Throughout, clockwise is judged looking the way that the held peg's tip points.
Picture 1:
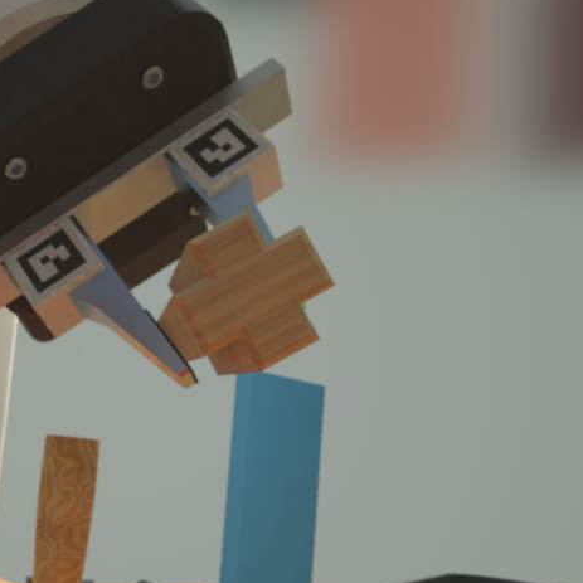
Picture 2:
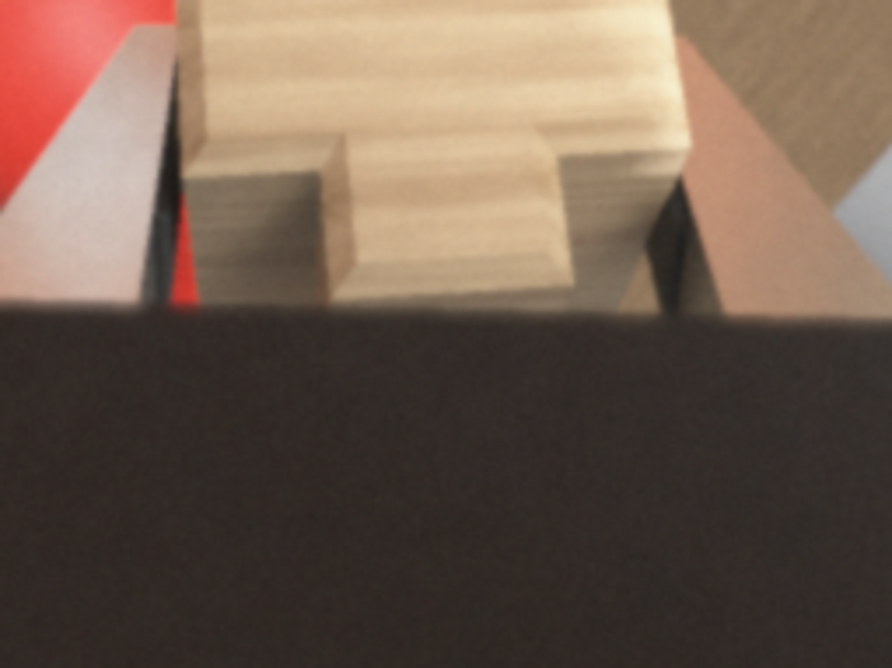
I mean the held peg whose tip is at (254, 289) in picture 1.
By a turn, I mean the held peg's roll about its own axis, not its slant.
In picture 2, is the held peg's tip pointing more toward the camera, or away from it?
away

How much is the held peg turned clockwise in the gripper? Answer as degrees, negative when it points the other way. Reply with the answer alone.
-5

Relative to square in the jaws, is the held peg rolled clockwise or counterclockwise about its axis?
counterclockwise

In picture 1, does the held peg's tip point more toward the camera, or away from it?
toward
